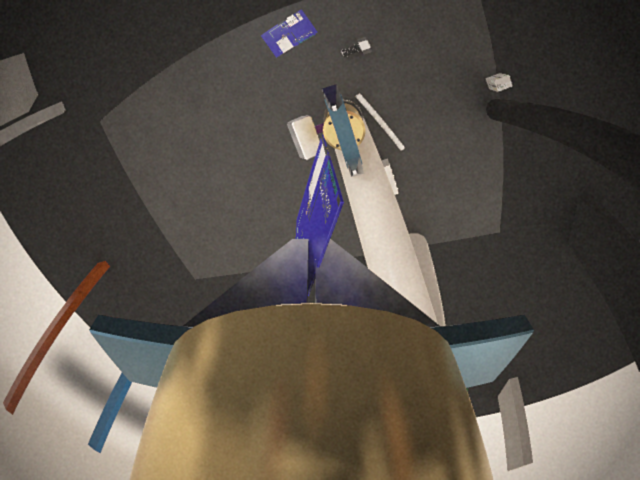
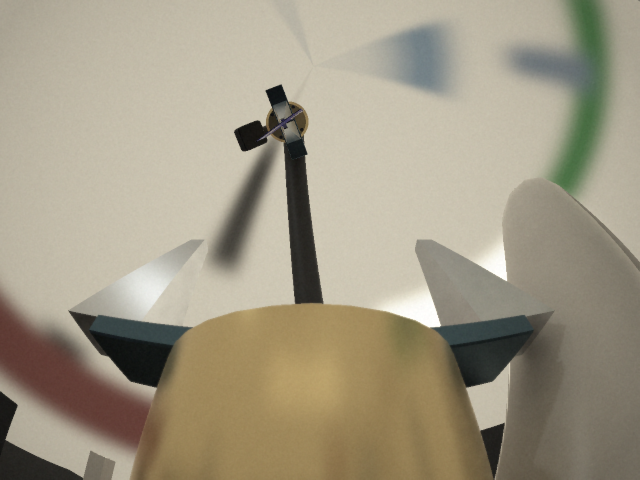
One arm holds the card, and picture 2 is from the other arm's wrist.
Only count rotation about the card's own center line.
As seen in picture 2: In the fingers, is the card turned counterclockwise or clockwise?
counterclockwise
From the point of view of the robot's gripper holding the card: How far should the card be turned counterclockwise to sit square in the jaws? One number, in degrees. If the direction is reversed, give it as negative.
+16
